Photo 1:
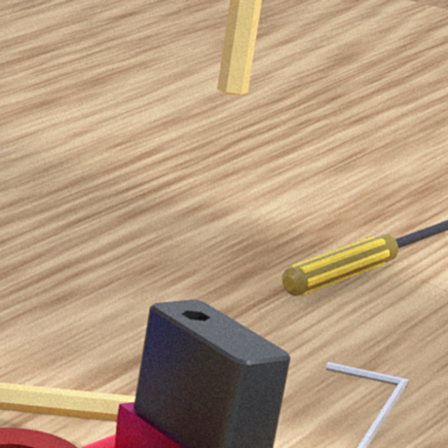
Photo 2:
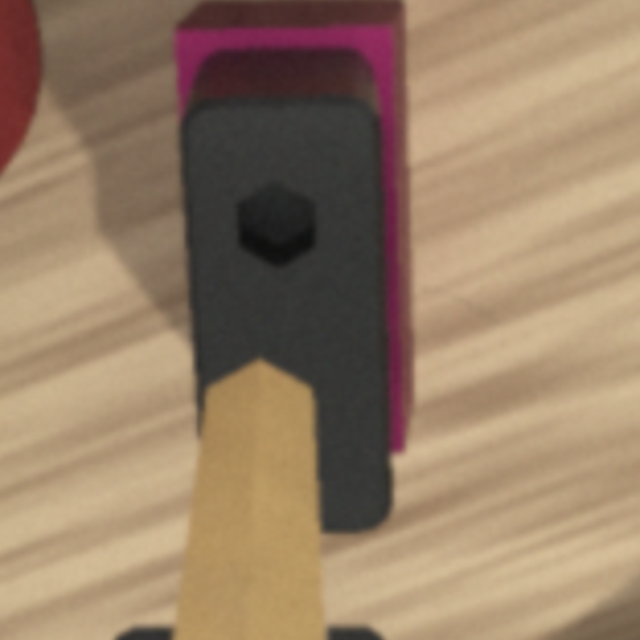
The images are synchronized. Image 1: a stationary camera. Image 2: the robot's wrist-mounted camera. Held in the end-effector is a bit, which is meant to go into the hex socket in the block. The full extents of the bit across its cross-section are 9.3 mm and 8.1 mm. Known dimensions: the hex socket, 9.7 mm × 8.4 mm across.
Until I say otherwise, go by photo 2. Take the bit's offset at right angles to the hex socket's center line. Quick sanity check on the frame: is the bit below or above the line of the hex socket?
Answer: Above
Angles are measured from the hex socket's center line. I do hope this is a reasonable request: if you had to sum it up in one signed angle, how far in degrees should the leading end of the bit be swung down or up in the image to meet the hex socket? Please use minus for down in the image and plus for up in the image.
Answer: +3°
